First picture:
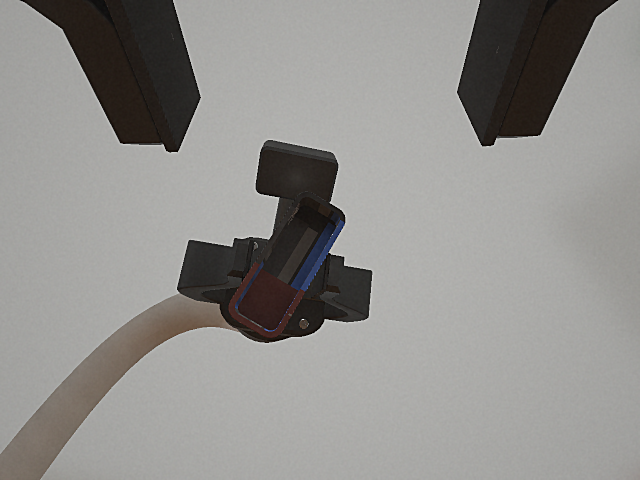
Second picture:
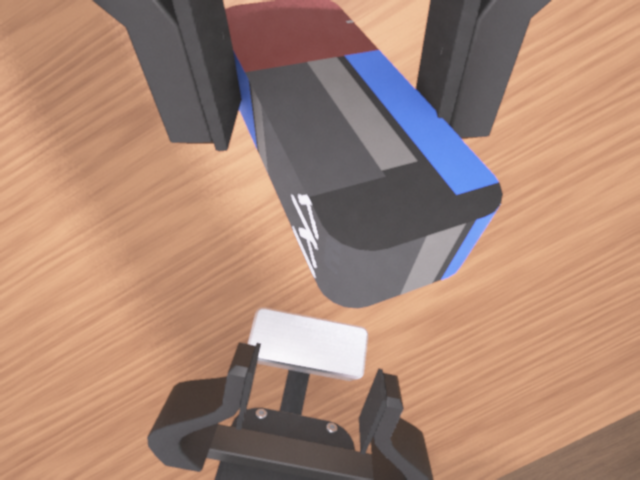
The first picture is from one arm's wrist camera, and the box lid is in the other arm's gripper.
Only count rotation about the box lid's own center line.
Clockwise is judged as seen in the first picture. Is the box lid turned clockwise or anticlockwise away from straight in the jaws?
Clockwise

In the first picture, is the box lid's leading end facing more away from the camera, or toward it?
Toward
